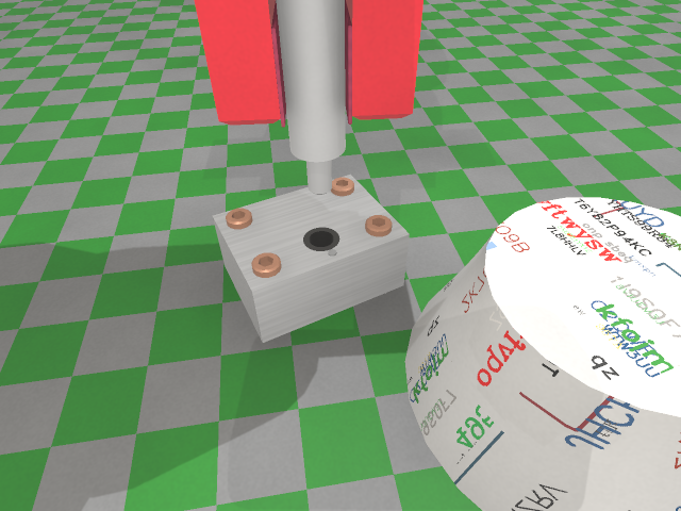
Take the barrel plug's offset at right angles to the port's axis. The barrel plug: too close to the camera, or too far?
Too far
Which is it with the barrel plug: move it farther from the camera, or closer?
Move it closer to the camera, 4 mm.
